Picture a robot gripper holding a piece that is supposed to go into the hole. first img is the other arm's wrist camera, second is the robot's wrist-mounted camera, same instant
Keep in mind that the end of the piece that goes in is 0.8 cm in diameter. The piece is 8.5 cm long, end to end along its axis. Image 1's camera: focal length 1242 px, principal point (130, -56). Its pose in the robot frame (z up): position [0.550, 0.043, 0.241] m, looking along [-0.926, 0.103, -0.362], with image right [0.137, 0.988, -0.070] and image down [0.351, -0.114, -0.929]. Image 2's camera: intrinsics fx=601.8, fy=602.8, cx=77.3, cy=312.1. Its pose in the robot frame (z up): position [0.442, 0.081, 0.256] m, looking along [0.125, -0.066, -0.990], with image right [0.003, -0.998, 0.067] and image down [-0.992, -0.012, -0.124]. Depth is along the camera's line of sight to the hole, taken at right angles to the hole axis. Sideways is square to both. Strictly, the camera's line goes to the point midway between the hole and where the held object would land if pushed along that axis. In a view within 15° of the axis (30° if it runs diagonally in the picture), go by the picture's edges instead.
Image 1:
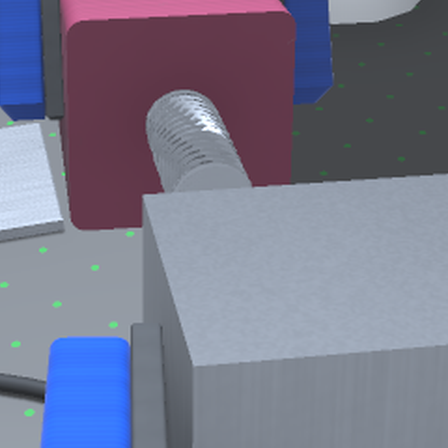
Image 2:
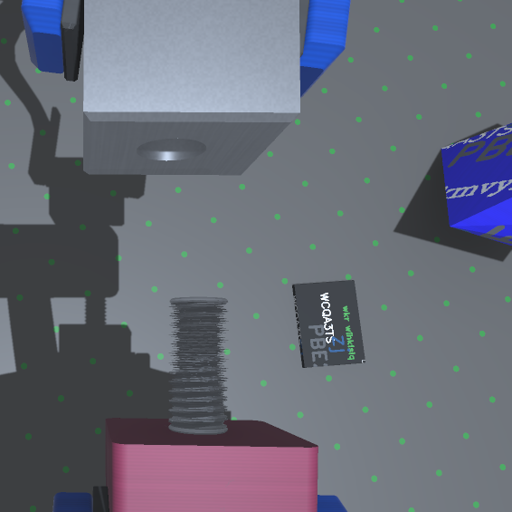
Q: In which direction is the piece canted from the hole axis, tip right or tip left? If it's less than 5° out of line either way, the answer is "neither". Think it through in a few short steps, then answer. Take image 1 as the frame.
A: Tip at (213, 202)
50 mm back along its center line: (140, 18)
If it were straight, that would be at (138, 18)
The difference has a component of 2.5 px right
At about 7.7 px/mm, that's 2.5 / 7.7 = 0.3 mm
Its rear end leans asin(0.3 / 50) = 0° that way
So: neither
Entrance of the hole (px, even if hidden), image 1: (313, 310)
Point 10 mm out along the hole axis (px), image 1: (281, 244)
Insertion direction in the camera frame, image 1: [0.13, 0.28, -0.95]
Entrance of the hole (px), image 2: (171, 150)
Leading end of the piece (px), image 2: (198, 298)
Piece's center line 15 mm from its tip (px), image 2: (197, 411)
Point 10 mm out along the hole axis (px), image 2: (170, 223)
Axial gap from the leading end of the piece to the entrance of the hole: 19.9 mm
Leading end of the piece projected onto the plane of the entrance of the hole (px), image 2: (198, 152)
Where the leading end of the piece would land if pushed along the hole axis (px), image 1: (263, 327)
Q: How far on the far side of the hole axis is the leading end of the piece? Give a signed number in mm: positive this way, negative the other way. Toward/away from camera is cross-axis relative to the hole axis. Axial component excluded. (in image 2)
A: 1.7
